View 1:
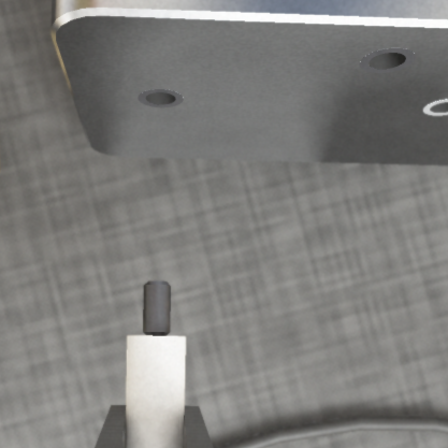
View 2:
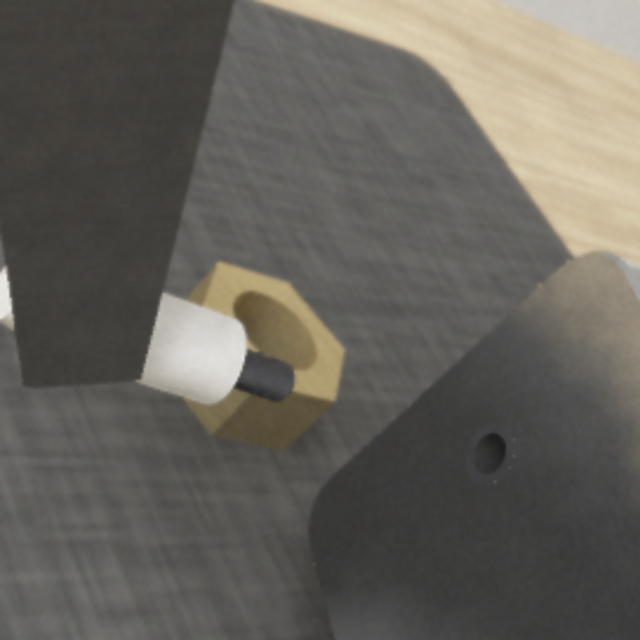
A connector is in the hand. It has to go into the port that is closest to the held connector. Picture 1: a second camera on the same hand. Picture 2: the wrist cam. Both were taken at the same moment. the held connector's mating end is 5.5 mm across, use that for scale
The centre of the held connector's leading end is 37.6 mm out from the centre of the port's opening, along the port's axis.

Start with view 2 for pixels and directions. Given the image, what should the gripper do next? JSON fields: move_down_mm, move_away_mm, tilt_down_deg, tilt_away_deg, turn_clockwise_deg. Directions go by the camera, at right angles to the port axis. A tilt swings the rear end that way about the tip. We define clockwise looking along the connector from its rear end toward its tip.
{"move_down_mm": 0.0, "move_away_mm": 0.0, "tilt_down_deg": 0, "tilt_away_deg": 0, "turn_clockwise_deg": 0}
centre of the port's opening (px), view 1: [160, 98]
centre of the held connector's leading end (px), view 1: [157, 281]
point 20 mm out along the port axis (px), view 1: [159, 195]
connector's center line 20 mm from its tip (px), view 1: [155, 381]
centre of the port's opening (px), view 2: [489, 453]
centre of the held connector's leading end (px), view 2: [286, 384]
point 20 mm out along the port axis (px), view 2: [386, 418]
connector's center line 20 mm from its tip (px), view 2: [160, 340]
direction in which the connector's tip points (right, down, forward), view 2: [0.84, 0.28, 0.46]
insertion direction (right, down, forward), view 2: [0.84, 0.28, 0.46]
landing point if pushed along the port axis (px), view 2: [489, 453]
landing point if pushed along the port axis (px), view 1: [160, 98]
